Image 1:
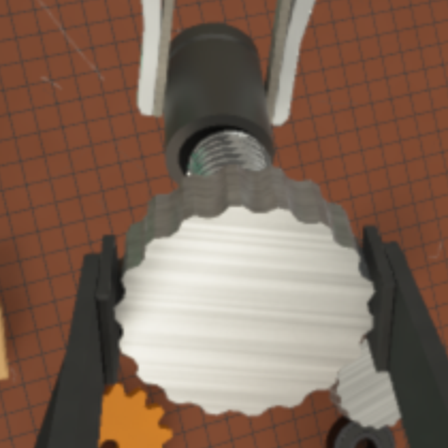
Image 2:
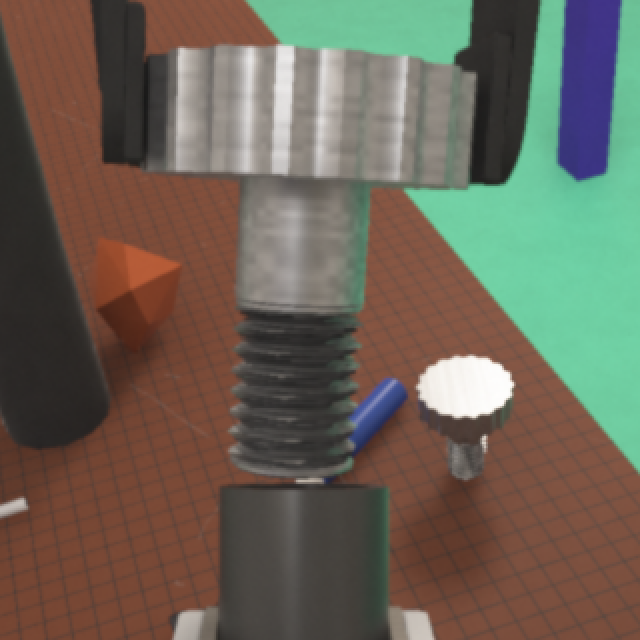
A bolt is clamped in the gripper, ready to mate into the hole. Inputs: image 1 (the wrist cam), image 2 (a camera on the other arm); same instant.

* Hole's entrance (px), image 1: (220, 157)
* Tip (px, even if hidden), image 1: (229, 166)
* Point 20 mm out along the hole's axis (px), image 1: (227, 231)
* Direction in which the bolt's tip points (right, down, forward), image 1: [-0.06, -0.48, 0.87]
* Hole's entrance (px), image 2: (303, 486)
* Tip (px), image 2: (291, 464)
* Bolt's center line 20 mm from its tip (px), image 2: (299, 303)
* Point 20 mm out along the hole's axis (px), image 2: (303, 326)
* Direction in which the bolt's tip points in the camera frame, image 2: [-0.05, 0.98, 0.21]
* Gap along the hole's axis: 2.7 mm
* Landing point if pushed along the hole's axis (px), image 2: (291, 486)
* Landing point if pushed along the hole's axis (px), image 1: (228, 156)
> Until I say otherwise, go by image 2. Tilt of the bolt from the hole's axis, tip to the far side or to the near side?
Far side
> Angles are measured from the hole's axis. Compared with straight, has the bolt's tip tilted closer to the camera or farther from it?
Farther from the camera.
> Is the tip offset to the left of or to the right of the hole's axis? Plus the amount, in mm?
Left, 1.6 mm
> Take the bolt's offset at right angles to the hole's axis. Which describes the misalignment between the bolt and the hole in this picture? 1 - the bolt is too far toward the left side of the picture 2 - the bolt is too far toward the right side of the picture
1
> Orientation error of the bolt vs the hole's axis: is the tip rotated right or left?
Left
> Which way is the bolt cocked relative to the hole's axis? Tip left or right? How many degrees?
Left, 3°
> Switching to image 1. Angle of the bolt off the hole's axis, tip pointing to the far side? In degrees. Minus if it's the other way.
+13
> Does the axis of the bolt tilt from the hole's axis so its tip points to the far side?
Yes
